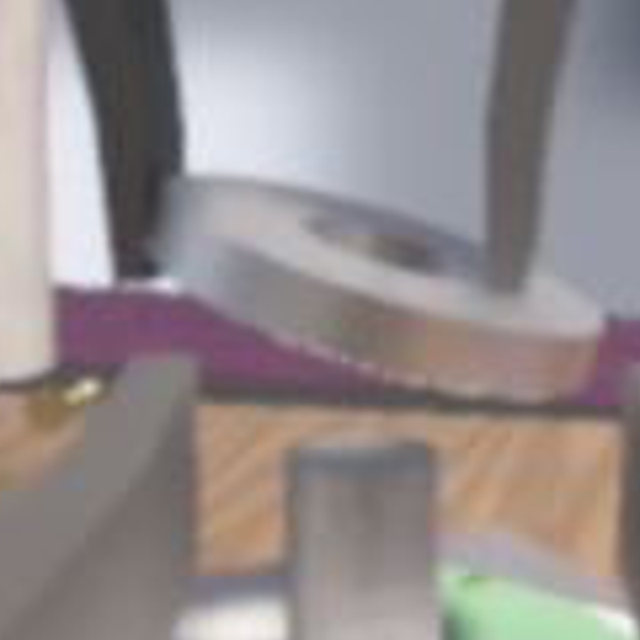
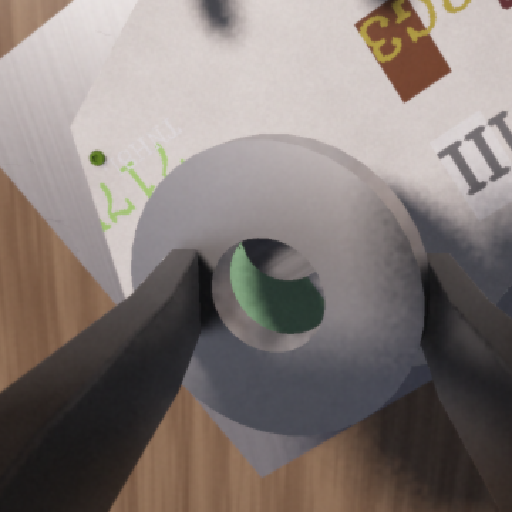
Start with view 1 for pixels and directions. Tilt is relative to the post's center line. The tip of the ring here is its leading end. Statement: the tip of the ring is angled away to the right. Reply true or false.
false
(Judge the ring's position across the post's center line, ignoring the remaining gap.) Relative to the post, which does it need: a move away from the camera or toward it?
toward
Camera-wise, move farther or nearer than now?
Nearer
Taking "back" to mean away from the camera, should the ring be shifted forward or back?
forward
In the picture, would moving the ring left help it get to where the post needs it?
Yes
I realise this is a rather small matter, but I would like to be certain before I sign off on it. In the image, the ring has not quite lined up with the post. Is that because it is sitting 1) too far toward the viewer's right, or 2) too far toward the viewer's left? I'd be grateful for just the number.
1
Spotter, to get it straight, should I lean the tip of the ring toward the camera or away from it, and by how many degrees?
Toward the camera, 4°
